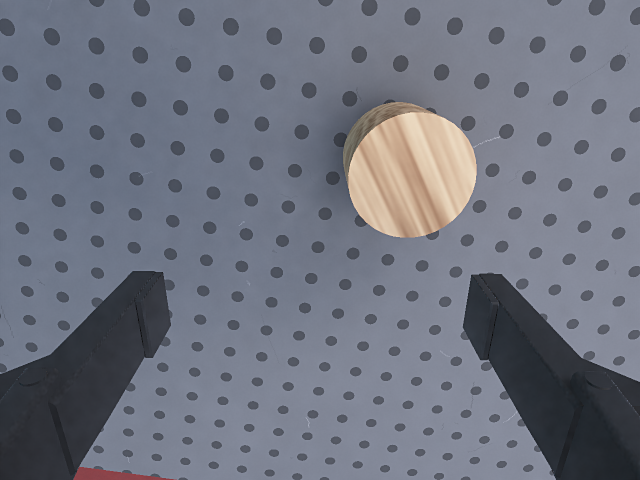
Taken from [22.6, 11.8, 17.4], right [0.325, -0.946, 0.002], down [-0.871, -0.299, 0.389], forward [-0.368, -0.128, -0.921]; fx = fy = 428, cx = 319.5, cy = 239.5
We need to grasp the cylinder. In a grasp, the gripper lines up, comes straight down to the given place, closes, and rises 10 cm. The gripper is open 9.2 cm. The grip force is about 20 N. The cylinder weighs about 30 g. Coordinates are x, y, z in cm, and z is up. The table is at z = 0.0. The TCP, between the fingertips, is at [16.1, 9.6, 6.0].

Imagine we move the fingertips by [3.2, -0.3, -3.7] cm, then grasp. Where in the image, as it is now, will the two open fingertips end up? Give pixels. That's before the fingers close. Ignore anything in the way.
[227, 174] and [482, 176]

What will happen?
It's held firmly, and lifts cleanly.
